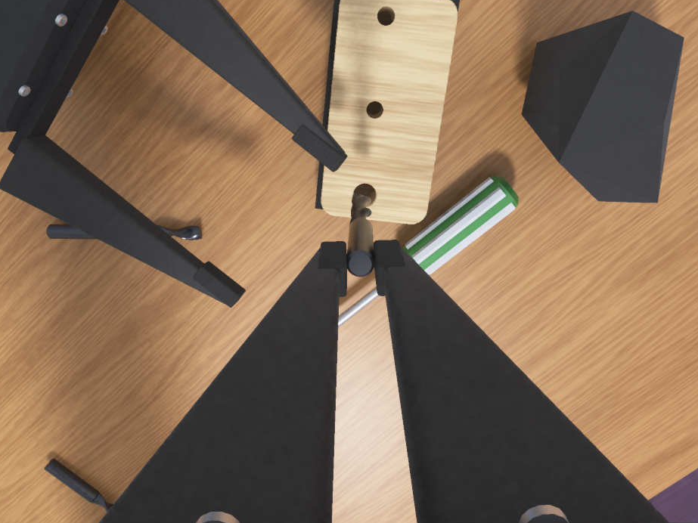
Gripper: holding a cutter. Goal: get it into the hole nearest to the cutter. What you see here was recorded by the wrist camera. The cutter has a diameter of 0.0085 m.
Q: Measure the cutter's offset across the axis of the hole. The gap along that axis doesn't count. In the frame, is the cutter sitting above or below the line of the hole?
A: Above

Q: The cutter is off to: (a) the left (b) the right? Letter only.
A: a

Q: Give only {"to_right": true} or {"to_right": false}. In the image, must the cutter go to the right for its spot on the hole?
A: {"to_right": true}

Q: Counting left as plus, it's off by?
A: 2 mm
